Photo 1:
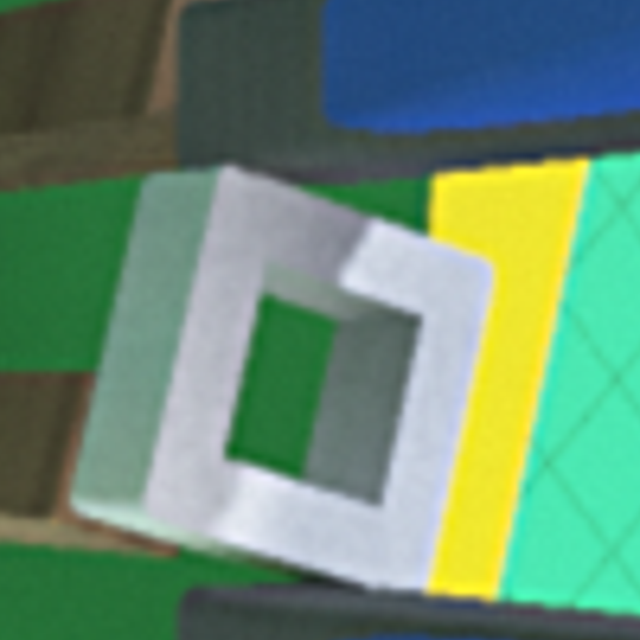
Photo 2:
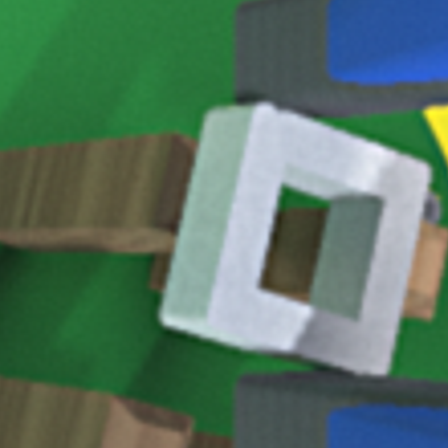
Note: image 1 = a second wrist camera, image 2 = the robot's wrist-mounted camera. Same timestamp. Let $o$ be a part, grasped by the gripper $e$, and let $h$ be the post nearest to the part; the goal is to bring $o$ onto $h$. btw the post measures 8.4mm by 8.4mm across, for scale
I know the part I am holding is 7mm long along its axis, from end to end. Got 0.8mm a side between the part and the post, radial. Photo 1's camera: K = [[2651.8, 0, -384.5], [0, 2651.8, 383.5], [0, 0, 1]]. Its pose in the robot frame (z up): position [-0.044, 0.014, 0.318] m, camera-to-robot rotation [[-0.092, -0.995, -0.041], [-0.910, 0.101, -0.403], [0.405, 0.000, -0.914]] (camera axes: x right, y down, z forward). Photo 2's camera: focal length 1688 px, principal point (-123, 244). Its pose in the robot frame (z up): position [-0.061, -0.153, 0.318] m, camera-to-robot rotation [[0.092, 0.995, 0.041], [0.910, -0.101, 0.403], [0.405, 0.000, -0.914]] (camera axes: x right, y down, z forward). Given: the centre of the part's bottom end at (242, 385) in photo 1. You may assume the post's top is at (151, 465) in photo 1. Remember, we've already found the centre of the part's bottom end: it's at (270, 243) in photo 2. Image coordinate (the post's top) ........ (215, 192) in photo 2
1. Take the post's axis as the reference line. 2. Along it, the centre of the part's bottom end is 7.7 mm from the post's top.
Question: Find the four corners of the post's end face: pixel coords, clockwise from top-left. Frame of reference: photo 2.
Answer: (198, 156), (245, 172), (232, 228), (185, 212)

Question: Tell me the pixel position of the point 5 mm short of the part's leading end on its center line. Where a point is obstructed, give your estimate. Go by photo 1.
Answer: (304, 385)

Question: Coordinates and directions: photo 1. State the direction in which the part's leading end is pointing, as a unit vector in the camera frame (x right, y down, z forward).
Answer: [-0.40, 0.00, 0.91]

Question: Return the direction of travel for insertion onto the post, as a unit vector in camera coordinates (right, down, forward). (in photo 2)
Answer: [-0.40, 0.00, 0.91]

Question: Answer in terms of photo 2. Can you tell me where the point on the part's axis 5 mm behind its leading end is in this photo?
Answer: (309, 243)

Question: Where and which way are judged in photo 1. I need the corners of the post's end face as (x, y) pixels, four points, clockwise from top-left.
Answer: (125, 409), (197, 433), (177, 520), (104, 498)

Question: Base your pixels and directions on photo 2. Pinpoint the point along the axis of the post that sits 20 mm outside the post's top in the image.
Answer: (375, 184)

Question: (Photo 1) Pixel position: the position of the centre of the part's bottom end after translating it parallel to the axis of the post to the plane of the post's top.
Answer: (153, 385)

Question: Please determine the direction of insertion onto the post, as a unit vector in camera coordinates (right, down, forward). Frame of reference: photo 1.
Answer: [-0.40, 0.00, 0.91]

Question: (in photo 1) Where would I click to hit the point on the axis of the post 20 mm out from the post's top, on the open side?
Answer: (403, 477)

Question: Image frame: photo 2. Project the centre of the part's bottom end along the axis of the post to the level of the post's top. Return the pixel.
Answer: (214, 243)

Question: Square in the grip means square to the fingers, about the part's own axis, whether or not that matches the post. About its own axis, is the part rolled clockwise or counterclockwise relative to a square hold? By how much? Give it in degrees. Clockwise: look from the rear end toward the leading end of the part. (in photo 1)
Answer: 15° clockwise
